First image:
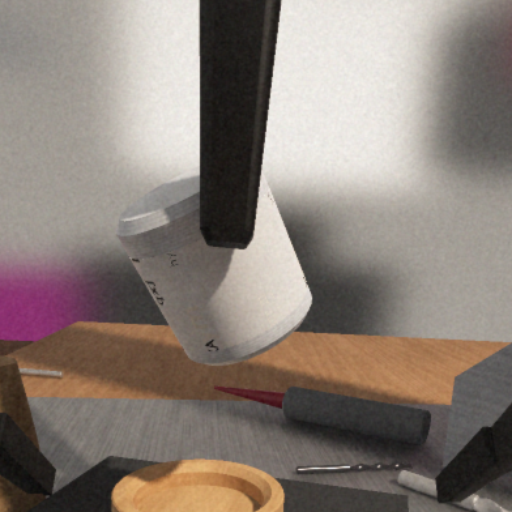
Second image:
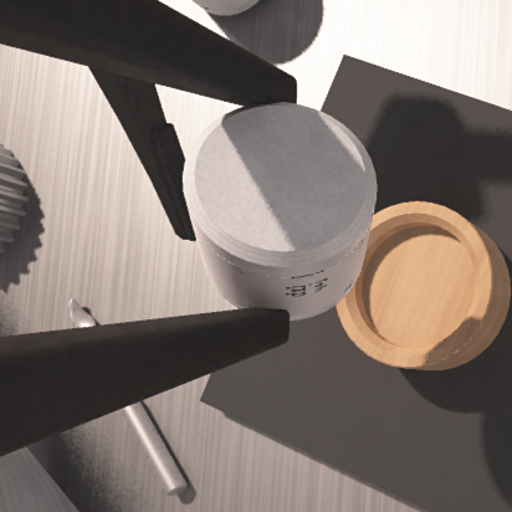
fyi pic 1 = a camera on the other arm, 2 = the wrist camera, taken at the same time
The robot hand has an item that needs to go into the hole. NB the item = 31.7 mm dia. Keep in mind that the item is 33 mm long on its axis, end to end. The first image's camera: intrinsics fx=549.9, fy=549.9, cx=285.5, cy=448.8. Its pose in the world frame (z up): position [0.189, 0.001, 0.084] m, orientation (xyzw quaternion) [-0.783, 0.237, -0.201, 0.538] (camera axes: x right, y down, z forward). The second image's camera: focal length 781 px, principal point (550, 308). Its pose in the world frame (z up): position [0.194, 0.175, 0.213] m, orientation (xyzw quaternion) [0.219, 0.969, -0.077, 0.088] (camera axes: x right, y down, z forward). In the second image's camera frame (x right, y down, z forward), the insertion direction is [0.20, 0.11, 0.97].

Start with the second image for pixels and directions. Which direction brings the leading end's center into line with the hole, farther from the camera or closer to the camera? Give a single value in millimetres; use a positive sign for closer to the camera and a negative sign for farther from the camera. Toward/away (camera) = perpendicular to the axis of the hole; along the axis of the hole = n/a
11.3
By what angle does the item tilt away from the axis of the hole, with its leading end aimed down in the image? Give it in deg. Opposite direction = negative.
21
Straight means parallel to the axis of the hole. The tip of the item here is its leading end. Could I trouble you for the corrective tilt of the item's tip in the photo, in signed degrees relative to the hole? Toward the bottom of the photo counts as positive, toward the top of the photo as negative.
-21°
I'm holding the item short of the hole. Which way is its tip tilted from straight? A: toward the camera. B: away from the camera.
B
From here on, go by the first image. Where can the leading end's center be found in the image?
(251, 329)
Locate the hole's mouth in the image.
(199, 489)
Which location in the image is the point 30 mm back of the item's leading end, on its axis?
(189, 203)
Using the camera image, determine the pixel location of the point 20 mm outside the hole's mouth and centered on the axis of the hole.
(200, 414)
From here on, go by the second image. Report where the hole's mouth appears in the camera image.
(411, 283)
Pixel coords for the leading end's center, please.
(285, 251)
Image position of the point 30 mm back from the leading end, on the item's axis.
(283, 185)
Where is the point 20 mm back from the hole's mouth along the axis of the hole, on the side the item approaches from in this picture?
(378, 271)
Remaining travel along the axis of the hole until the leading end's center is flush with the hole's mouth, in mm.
41.0 mm
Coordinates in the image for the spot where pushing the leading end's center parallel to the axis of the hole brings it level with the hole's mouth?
(369, 280)
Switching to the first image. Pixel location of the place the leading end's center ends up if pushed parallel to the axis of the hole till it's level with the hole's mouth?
(245, 490)
